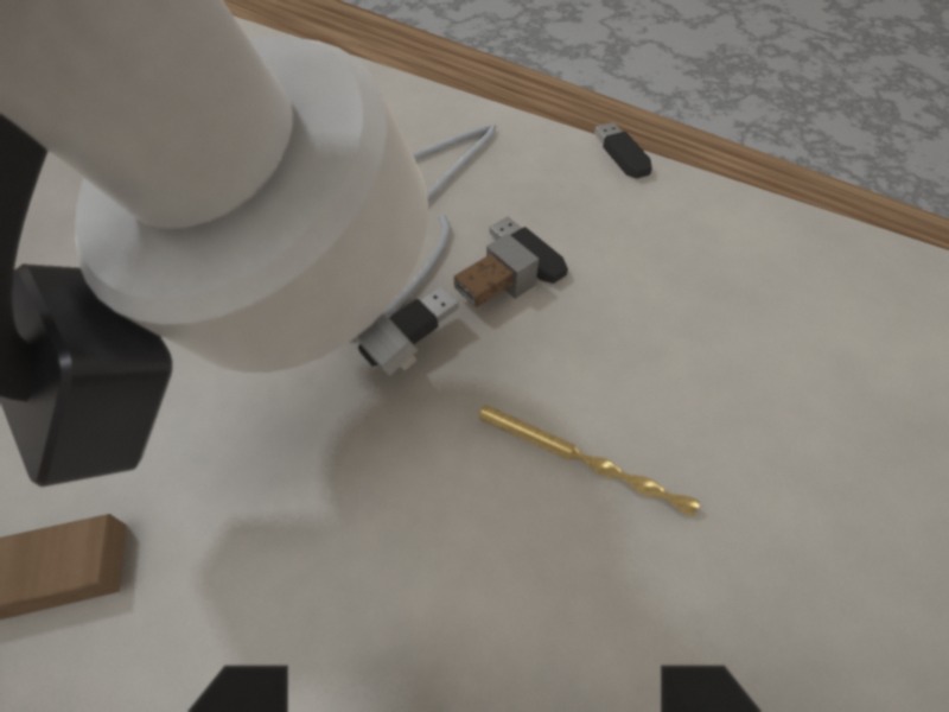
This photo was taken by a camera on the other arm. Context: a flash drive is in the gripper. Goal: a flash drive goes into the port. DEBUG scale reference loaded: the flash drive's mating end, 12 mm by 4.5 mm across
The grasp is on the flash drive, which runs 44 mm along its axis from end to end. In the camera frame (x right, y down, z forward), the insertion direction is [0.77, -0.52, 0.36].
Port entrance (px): (464, 291)
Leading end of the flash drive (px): (450, 296)
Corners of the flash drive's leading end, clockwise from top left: (440, 285), (458, 301), (459, 308), (442, 292)
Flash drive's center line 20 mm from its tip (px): (413, 322)
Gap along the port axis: 8.1 mm
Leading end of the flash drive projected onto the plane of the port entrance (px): (465, 287)
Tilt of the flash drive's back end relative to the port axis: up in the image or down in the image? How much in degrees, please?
3° down
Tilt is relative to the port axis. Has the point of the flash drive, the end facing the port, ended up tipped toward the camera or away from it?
Toward the camera
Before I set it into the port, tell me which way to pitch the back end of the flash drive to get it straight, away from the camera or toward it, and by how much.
Toward the camera by 3°
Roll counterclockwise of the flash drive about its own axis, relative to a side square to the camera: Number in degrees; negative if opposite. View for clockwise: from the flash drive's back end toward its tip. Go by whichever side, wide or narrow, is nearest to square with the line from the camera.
34
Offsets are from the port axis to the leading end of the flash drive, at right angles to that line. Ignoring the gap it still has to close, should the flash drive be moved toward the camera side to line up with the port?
No
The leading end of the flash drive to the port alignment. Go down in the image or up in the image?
Down
